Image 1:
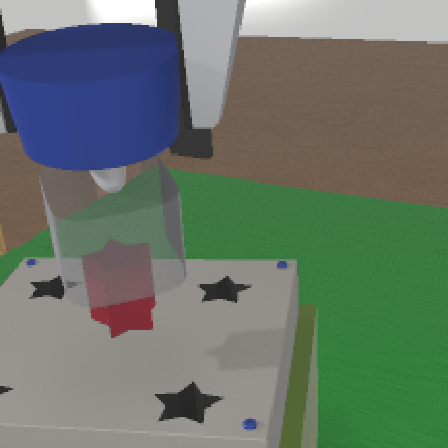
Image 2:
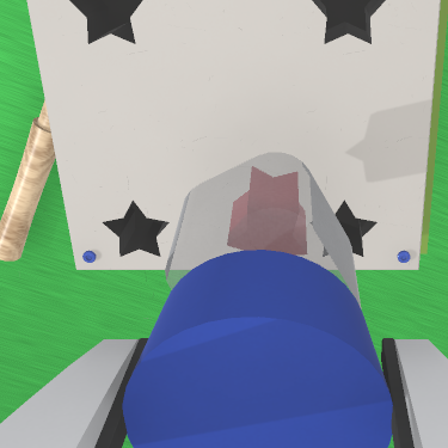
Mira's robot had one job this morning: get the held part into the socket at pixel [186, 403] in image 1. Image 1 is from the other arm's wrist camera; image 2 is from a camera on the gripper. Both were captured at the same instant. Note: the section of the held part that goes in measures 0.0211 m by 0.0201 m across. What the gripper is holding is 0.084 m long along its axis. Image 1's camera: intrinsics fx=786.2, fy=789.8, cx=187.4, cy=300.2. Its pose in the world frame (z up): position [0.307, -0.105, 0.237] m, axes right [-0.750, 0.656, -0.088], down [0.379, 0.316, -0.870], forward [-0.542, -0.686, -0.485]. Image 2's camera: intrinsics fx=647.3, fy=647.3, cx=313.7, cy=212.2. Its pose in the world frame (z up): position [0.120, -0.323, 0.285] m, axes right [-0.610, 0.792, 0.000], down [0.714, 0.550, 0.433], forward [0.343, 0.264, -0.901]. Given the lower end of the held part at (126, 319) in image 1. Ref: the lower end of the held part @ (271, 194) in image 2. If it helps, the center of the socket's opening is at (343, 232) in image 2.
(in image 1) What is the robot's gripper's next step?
Tilt the held part's tail end 5.3° further from the camera, pivoting on its tip. Roll it 27.0° clockwise, as seen from its tail end. Shift the held part 15.0 mm to the right and 26.2 mm nearer to the camera. Then slide it straight in.
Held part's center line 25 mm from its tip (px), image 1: (116, 250)
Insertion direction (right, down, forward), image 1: [0.09, 0.87, 0.49]
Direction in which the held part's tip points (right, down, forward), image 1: [0.07, 0.82, 0.56]
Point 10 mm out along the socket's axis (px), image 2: (345, 246)
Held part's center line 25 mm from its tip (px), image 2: (268, 242)
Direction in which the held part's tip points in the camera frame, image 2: [-0.04, -0.51, 0.86]
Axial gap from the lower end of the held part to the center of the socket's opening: 16.3 mm
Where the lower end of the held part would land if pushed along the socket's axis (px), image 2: (274, 173)
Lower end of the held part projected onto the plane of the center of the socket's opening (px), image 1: (132, 362)
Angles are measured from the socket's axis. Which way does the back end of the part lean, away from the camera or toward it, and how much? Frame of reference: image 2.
Away from the camera, 4.9 degrees.
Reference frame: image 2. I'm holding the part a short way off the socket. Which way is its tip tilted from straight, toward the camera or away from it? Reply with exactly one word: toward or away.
toward
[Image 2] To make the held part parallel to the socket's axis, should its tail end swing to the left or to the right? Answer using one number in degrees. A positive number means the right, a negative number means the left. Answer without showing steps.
-2.1
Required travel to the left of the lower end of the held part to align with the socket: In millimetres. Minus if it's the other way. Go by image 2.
-22.5
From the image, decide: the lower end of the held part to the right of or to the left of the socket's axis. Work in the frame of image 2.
Left
